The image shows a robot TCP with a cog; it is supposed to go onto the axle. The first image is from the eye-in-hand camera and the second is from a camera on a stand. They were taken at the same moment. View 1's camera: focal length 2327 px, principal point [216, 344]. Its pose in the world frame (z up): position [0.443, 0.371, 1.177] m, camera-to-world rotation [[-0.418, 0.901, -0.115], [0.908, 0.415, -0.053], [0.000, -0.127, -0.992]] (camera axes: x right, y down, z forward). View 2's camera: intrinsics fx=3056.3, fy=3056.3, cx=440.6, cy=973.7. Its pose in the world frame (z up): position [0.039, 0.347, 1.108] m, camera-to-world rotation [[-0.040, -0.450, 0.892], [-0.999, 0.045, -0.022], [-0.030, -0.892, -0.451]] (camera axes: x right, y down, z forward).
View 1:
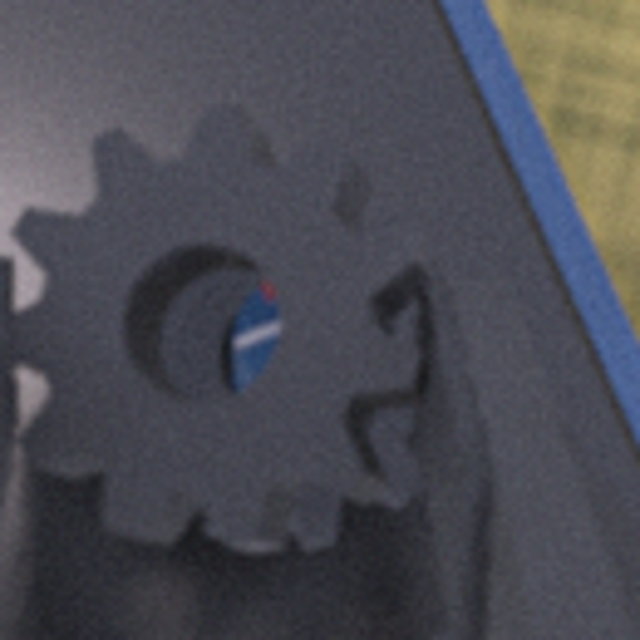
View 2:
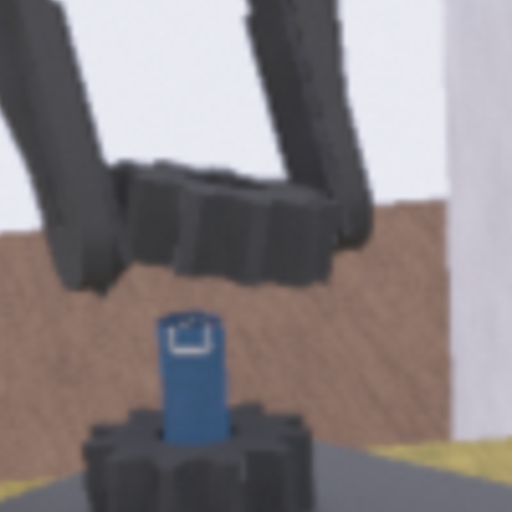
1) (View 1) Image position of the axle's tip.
[293, 333]
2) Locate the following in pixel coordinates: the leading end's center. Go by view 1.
[233, 342]
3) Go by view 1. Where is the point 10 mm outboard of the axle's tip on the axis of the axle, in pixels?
[297, 314]
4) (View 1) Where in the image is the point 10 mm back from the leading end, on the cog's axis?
[201, 323]
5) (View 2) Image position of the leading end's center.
[214, 263]
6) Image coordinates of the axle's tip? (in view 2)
[189, 319]
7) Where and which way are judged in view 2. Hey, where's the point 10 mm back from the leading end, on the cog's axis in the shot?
[225, 183]
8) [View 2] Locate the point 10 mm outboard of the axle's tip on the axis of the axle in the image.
[184, 240]
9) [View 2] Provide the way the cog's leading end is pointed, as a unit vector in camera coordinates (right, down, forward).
[-0.17, 0.92, 0.36]
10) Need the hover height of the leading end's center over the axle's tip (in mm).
6
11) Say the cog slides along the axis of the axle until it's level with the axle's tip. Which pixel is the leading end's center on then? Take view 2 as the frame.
[217, 311]
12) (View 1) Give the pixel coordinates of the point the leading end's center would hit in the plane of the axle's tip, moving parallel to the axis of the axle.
[233, 353]
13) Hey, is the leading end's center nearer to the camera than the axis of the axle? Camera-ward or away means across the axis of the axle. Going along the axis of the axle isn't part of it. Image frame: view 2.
No
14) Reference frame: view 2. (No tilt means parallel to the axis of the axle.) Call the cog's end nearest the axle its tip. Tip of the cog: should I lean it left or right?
Right.
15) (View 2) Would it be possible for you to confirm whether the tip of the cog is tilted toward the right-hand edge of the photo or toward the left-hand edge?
It is tilted toward the left-hand edge.
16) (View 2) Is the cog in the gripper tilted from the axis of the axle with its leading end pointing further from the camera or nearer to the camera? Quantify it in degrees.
5° nearer
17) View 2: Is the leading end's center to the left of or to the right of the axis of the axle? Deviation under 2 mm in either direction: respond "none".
Right
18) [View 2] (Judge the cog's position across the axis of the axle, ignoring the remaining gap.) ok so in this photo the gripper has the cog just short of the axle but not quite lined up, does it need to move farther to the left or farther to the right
farther to the left
